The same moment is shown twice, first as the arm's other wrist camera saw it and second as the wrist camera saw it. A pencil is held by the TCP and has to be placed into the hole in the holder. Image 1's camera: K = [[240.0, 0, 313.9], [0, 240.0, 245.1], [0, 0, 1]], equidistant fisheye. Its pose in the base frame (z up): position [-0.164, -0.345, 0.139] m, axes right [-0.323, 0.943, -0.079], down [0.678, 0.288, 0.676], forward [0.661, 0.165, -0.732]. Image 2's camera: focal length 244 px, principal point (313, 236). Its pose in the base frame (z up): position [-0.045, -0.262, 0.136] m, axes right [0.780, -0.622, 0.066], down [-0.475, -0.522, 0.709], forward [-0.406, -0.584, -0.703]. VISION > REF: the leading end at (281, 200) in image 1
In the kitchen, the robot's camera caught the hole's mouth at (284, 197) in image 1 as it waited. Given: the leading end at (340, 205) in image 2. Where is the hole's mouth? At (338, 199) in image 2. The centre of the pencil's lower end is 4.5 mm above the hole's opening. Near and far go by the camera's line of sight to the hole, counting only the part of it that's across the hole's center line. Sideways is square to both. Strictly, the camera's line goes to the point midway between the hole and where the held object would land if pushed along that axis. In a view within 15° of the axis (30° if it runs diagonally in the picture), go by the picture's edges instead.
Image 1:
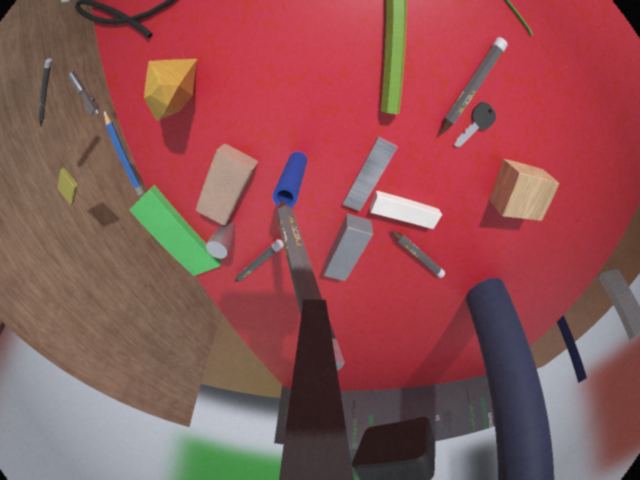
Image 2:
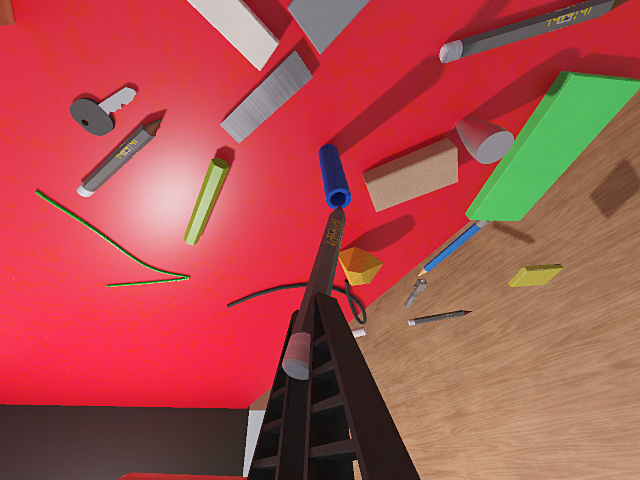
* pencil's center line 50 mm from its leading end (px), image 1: (297, 259)
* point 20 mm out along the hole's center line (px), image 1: (278, 216)
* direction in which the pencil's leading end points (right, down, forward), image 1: [-0.25, -0.66, 0.71]
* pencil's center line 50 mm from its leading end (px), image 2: (327, 257)
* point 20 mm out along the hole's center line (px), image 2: (343, 221)
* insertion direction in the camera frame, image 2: [-0.07, -0.71, 0.70]
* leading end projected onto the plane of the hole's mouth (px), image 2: (339, 201)
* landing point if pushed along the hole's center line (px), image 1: (282, 196)
